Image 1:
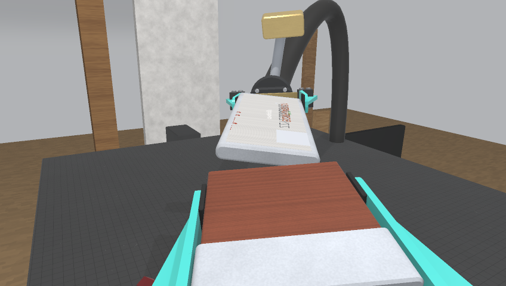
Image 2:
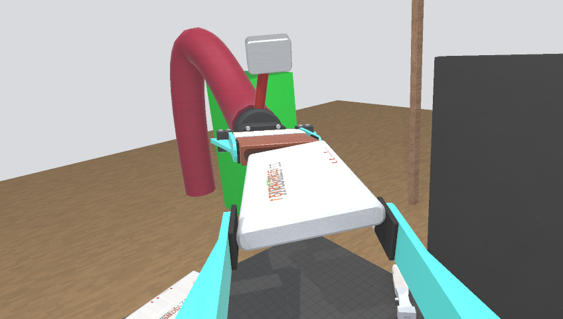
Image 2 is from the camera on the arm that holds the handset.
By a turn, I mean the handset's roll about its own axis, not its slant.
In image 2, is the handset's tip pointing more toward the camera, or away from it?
Away

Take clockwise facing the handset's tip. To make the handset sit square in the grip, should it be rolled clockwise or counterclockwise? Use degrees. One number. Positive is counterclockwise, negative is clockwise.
9
